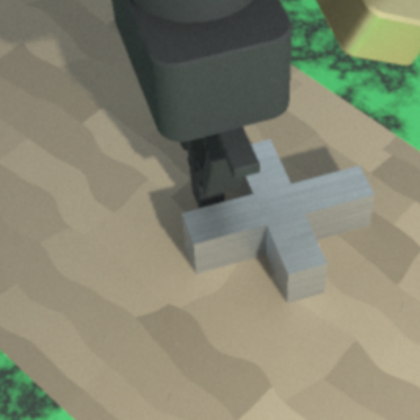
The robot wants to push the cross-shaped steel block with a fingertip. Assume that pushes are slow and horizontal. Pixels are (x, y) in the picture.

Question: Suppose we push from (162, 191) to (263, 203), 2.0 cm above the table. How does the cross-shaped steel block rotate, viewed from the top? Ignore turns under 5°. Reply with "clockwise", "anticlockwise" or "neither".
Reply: neither
